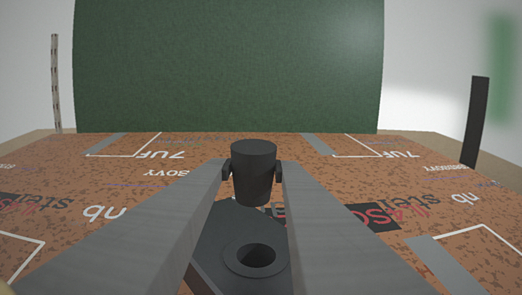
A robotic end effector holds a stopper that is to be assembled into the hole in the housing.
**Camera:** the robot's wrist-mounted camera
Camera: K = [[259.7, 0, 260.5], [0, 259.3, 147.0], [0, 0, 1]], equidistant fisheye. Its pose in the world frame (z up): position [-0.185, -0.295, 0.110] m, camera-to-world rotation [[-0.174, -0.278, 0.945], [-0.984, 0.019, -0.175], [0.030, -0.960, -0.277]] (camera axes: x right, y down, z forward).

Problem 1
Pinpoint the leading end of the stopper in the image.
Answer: [252, 197]

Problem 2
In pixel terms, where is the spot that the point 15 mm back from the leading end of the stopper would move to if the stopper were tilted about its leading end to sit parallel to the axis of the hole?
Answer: [253, 166]

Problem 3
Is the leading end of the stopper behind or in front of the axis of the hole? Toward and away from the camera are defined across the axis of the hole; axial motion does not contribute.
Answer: behind

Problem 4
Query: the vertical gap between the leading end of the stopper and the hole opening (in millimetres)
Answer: 27.1

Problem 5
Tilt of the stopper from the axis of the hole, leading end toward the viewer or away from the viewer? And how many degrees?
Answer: 4° away

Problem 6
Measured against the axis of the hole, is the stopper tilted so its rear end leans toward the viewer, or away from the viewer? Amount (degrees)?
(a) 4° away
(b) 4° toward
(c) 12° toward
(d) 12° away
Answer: b

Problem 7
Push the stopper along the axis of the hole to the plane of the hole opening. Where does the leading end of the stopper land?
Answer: [251, 244]

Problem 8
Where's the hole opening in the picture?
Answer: [256, 254]

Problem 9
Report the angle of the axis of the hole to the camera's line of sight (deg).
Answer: 50

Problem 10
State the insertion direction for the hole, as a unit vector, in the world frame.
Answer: [0.00, 0.00, -1.00]

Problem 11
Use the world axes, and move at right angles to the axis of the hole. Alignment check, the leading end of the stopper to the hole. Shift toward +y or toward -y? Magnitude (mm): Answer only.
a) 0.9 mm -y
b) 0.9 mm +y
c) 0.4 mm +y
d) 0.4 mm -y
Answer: a

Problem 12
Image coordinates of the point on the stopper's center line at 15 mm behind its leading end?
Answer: [253, 167]

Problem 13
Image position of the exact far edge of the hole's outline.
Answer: [256, 243]

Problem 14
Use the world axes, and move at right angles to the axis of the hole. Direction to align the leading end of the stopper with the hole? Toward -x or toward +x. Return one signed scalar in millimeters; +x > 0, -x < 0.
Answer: -8.1

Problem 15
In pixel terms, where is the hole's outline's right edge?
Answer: [276, 254]

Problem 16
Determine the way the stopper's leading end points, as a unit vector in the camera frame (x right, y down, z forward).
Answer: [-0.03, 0.94, 0.35]
